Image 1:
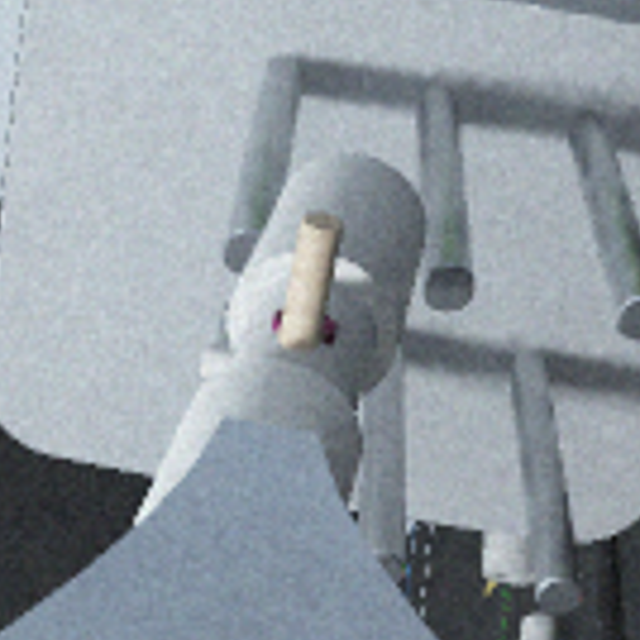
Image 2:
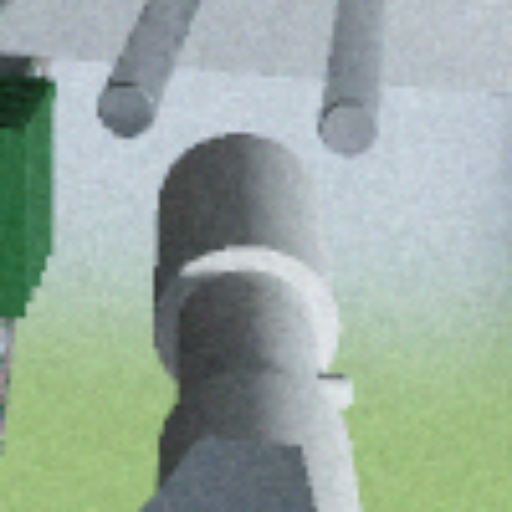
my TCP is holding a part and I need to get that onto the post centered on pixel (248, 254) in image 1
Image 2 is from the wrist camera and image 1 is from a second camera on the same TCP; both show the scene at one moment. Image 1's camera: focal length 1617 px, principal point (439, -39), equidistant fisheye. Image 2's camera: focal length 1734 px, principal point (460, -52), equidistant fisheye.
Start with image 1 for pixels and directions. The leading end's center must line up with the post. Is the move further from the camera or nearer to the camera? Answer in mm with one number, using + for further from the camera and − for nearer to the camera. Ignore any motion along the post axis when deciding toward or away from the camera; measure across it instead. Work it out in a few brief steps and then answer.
Image 1: leading end at (352, 222), post at (248, 254)
Image 2: leading end at (238, 206), post at (348, 129)
Let g be the gap along the axis, d the offset away from image 1's camera, and s the offset to the right in image 1
s ≈ 9.5 mm
In image 1 it looks -4.9 mm out along the axis: 0.45 g + 0.89 d - 0.06 s = -4.9
In image 2 it looks 7.8 mm out along the axis: 0.37 g - 0.93 d + 0.07 s = 7.8
Solving: g = 3.1 mm, d = -6.4 mm
Answer: 6.4
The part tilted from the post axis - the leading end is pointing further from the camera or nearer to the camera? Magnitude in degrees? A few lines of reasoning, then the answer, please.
Leading end at (352, 222)
30 mm back along its center line: (297, 371)
If it were straight, that would be at (342, 382)
The difference has a component of 3.2 px nearer to the camera
At about 10.91 px/mm, that's 3.2 / 10.91 = 0.3 mm
Its back end leans asin(0.3 / 30) = 1° that way, so its leading end points further from the camera
Answer: 1 degree further
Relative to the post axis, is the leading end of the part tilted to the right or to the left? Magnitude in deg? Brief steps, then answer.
Leading end at (352, 222)
30 mm back along its center line: (297, 371)
If it were straight, that would be at (342, 382)
The difference has a component of 45.4 px to the left
At about 12.79 px/mm, that's 45.4 / 12.79 = 3.5 mm
Its back end leans asin(3.5 / 30) = 7° that way, so its leading end points to the right
Answer: 7 degrees right
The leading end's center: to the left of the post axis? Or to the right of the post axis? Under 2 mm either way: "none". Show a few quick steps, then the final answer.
Leading end at (352, 222), post at (248, 254)
Gap along the axis ≈ 3.2 mm
Pushed straight on, it lands at (352, 208)
Its miss has a component of 97.7 px to the right
Scale that way ≈ 10.24 px/mm
Offset = 97.7 / 10.24 = 9.5 mm
Answer: Right
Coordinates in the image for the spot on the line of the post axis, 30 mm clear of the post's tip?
(217, 413)
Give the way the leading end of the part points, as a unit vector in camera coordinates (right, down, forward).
[0.09, -0.24, 0.97]
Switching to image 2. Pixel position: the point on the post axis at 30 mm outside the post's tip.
(333, 280)
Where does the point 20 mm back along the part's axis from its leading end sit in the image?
(245, 313)
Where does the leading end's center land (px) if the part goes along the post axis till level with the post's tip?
(242, 192)
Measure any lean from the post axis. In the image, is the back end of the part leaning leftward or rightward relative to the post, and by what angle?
Rightward, 7°
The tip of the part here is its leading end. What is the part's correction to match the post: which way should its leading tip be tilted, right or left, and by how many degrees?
Right, 7 degrees
